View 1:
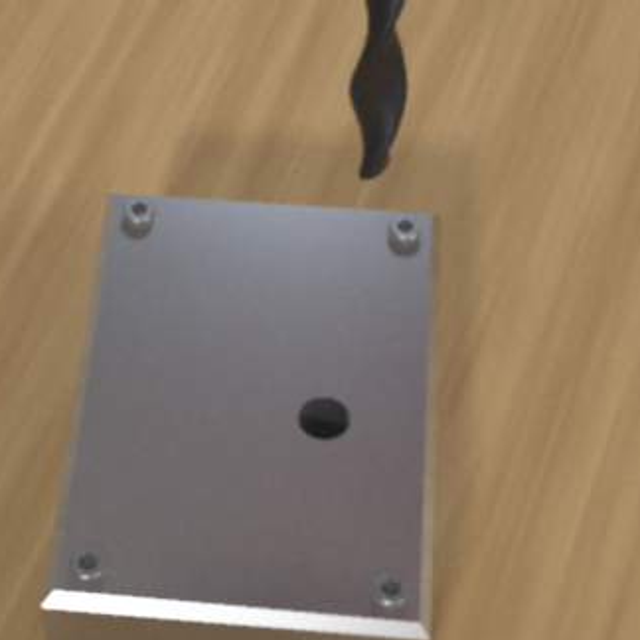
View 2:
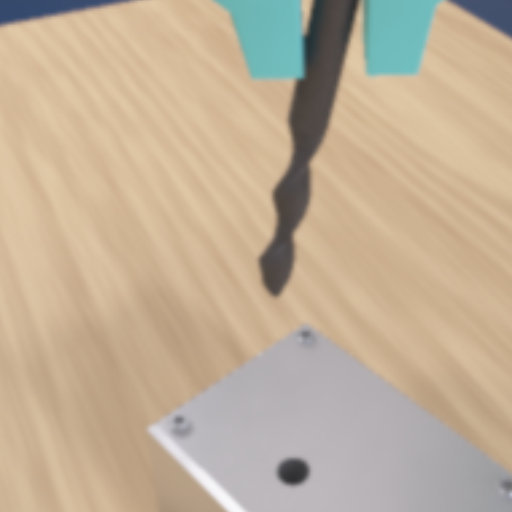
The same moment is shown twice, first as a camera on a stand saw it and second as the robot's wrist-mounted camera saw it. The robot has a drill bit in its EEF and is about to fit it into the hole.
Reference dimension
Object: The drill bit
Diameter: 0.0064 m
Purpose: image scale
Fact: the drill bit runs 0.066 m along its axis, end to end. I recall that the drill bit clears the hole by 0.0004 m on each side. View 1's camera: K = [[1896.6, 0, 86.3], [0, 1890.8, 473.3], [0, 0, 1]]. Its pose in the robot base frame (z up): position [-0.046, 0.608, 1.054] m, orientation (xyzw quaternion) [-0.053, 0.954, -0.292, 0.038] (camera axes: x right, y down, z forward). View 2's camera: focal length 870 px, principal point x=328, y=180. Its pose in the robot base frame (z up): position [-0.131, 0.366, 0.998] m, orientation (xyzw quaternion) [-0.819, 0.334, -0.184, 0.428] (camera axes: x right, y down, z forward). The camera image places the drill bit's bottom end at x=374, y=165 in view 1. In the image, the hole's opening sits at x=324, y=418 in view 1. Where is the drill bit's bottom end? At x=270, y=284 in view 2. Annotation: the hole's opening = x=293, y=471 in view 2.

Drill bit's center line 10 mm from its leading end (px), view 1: x=377, y=89
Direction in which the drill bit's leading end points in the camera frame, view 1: [0.07, 0.72, 0.69]
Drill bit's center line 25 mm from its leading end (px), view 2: x=294, y=180
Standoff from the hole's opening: 53.0 mm
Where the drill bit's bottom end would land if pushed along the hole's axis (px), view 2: x=276, y=471
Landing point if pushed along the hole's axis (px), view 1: x=341, y=434
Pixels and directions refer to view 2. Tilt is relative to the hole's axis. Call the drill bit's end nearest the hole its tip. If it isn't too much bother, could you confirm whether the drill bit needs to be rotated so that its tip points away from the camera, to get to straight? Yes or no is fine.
No
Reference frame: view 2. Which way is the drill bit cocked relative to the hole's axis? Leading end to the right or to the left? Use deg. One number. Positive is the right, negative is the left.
-10
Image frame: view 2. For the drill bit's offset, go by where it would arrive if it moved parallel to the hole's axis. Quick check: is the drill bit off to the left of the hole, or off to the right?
It's off to the left.
